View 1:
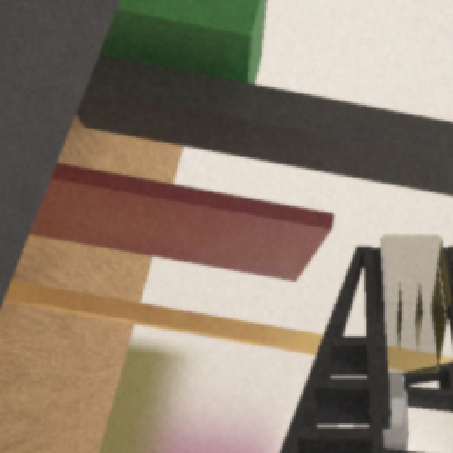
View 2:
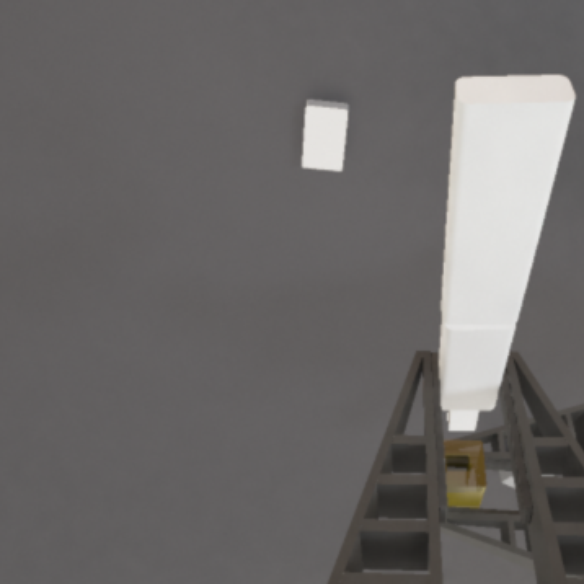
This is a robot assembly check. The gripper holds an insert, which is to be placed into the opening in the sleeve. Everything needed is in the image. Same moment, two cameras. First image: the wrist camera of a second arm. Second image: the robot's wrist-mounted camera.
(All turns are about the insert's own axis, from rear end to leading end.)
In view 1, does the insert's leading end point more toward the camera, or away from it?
Toward

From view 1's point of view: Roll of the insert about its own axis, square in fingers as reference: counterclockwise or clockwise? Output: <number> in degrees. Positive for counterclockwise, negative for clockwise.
-0.8
